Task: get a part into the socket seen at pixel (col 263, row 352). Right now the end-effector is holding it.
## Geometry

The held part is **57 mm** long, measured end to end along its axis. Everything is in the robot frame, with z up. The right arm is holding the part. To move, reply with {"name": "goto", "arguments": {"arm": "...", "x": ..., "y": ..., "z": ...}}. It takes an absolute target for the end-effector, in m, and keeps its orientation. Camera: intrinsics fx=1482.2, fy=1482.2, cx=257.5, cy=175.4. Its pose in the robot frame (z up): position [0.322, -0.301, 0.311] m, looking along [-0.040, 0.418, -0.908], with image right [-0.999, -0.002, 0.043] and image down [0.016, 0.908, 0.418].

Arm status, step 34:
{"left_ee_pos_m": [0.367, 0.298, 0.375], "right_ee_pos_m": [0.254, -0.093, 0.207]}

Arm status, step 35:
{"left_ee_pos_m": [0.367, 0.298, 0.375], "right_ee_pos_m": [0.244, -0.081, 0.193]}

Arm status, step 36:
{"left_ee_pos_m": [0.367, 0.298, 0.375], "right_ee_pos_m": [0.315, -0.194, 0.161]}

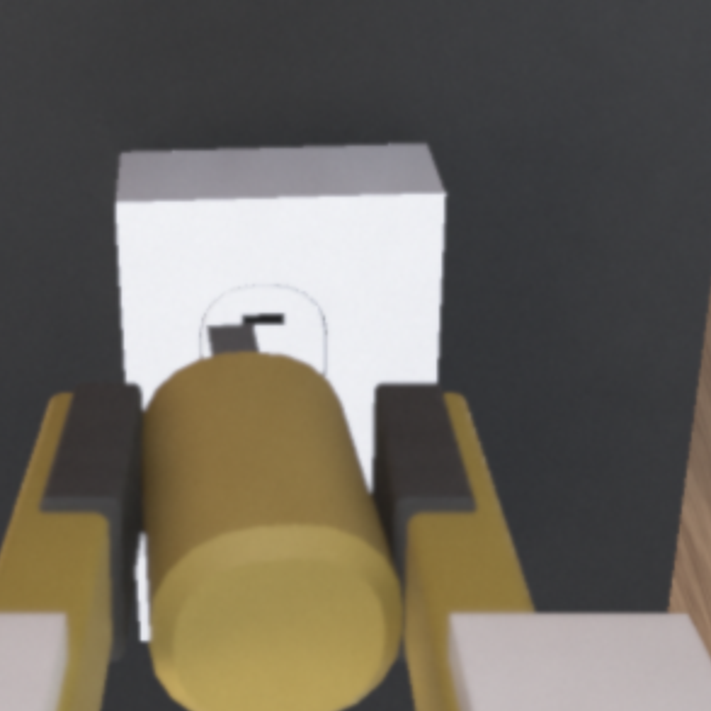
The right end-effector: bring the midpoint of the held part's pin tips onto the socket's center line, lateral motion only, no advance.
{"name": "goto", "arguments": {"arm": "right", "x": 0.309, "y": -0.174, "z": 0.161}}
